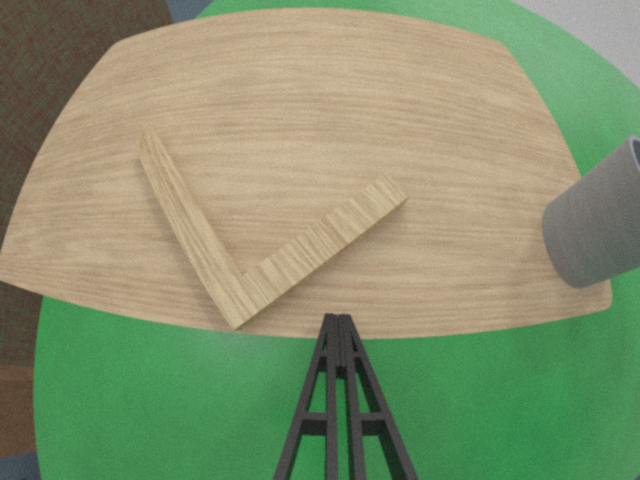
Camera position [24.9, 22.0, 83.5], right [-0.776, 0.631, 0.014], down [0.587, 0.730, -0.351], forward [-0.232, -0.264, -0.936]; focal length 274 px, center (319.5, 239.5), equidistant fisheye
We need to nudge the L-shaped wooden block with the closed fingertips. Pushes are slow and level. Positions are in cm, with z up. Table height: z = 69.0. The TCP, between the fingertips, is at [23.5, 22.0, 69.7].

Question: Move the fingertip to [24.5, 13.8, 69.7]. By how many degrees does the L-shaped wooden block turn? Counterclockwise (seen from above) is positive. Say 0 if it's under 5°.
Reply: 0
